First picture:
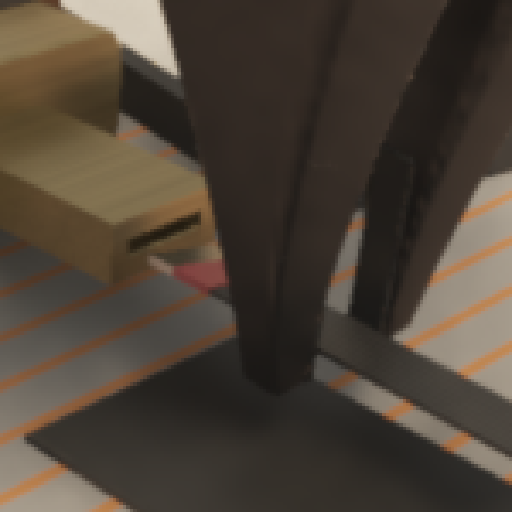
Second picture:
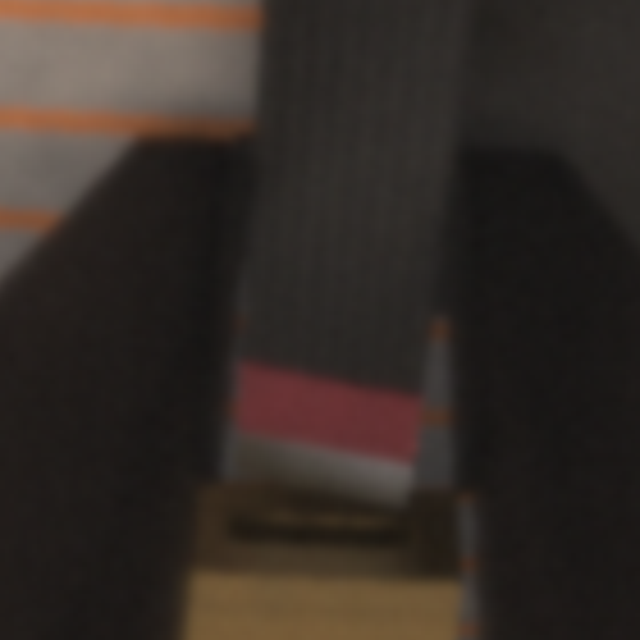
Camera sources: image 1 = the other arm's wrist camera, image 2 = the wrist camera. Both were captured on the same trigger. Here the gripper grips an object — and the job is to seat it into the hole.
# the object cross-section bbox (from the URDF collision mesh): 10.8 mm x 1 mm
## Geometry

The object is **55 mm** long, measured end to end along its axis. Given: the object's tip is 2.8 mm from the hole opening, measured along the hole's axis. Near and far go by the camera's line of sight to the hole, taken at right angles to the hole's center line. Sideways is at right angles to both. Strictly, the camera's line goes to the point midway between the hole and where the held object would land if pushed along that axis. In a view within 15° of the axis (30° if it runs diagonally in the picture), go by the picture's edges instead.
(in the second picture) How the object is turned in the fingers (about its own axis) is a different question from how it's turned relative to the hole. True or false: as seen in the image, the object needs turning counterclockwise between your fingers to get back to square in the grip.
True

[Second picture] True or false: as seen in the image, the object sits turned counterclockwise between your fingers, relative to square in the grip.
False

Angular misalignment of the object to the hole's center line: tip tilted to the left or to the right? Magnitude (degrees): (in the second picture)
2° left

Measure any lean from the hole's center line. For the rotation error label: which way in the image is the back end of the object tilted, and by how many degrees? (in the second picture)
Right, 2°

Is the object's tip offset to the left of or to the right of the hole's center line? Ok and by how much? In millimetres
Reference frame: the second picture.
0.0 mm

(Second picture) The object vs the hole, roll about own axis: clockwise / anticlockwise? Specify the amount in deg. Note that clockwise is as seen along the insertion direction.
10° clockwise

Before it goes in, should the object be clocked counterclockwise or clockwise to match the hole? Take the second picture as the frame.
counterclockwise

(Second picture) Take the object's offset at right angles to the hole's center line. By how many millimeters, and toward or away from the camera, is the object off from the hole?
1.5 mm away from the camera.

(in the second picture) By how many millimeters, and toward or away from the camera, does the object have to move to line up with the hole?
1.5 mm toward the camera.
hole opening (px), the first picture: (165, 233)
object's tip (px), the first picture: (181, 253)
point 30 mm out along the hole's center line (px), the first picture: (362, 329)
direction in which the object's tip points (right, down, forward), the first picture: [-0.67, -0.26, 0.70]
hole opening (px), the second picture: (320, 531)
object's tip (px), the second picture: (321, 484)
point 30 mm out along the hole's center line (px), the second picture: (330, 169)
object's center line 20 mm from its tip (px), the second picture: (343, 252)
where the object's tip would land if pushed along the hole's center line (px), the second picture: (320, 513)
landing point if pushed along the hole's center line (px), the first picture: (164, 245)

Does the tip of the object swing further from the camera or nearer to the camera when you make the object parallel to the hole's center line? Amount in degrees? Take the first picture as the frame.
2° nearer

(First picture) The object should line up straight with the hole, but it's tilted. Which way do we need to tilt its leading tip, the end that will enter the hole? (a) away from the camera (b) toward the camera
b
